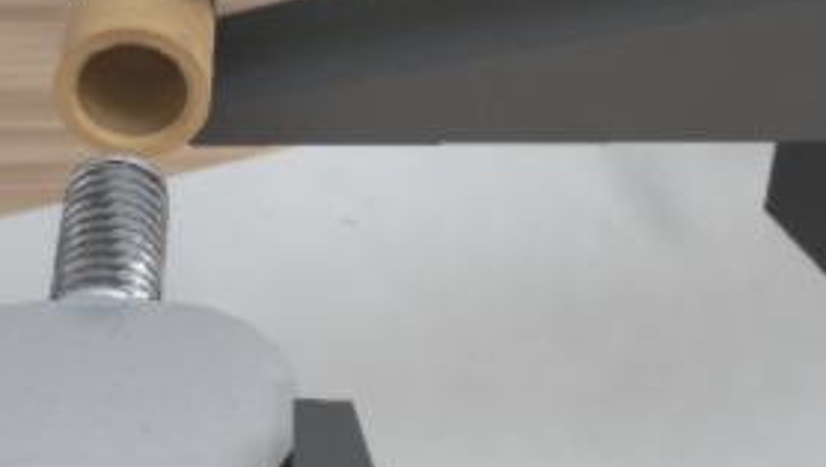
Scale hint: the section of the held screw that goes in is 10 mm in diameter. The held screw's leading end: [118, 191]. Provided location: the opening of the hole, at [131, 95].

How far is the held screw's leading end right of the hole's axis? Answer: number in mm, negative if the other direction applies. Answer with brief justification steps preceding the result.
Tip at [118, 191], hole at [131, 95]
Gap along the axis ≈ 15.9 mm
Pushed straight in, it lands at [129, 95]
Its miss has a component of 2.0 px left
Scale that way ≈ 10.11 px/mm
Offset = 2.0 / 10.11 = 0.2 mm
Answer: -0.2
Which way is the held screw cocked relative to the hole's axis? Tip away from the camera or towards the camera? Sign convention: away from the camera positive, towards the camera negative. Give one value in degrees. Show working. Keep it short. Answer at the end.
Tip at [118, 191]
30 mm back along its center line: [89, 436]
If it were straight, that would be at [92, 415]
The difference has a component of 21.6 px away from the camera
At about 8.9 px/mm, that's 21.6 / 8.9 = 2.4 mm
Its rear end leans asin(2.4 / 30) = 5° that way, so its tip points towards the camera
Answer: -5
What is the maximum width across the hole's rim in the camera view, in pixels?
113 px
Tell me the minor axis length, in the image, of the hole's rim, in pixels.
92 px
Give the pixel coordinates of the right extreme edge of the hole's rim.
[187, 102]
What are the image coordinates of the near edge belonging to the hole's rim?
[136, 48]
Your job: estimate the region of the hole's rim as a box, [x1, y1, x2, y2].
[75, 48, 187, 140]
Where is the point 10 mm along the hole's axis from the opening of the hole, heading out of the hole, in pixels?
[124, 154]
